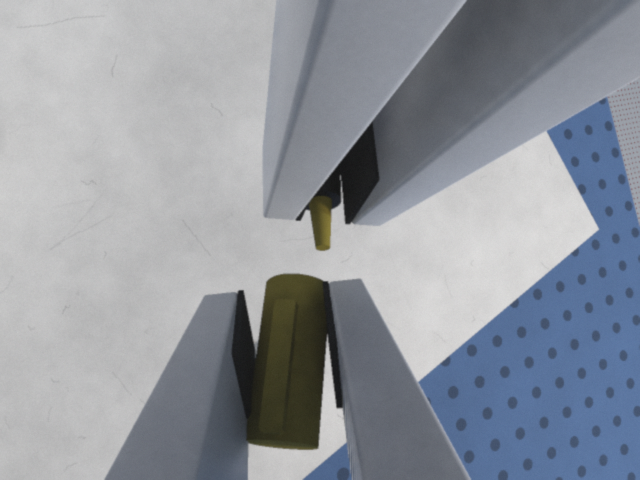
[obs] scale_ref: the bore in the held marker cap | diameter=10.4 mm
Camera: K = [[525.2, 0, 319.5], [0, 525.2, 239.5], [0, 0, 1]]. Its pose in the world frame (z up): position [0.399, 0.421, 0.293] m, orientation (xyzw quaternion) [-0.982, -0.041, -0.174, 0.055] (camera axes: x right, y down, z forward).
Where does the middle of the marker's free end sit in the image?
(322, 248)
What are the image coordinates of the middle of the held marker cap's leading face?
(298, 285)
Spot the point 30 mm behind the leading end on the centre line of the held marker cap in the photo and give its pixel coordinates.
(281, 441)
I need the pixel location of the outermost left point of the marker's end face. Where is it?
(315, 248)
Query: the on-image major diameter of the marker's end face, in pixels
15 px
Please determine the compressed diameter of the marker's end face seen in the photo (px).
6 px
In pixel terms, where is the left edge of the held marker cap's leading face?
(266, 283)
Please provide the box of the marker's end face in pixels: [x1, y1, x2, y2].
[315, 245, 330, 250]
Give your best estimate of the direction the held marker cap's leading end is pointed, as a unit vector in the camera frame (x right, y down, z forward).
[0.08, -0.89, 0.45]
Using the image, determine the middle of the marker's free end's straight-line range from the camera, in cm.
10.4 cm
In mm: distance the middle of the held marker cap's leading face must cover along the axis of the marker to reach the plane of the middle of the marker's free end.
5.4 mm
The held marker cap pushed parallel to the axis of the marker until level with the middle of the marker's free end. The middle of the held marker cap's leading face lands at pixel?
(297, 261)
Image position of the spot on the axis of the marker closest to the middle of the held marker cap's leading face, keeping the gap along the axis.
(324, 273)
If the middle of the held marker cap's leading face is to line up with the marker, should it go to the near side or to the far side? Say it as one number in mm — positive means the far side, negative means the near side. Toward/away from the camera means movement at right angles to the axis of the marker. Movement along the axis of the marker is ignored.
-6.4
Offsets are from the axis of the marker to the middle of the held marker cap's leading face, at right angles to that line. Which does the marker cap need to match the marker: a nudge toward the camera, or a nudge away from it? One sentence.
It needs a nudge toward the camera.
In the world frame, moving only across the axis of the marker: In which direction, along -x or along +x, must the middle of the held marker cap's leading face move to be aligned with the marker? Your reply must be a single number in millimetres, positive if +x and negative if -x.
2.7
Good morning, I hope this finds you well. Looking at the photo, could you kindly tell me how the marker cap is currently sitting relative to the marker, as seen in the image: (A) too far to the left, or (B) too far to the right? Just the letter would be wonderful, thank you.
A
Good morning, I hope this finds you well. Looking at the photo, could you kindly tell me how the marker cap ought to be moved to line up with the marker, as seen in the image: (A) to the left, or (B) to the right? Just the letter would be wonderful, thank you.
B
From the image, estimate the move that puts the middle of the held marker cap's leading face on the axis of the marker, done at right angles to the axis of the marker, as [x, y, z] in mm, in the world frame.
[2.7, 2.5, 7.4]
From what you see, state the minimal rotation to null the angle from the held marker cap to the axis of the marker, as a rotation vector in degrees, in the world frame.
[0, 3, 8]
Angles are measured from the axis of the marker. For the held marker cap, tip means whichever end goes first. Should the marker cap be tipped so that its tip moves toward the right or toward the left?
Its tip should move toward the left.
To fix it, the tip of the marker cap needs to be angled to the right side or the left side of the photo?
It needs to be angled to the left side.
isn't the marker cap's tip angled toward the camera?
no
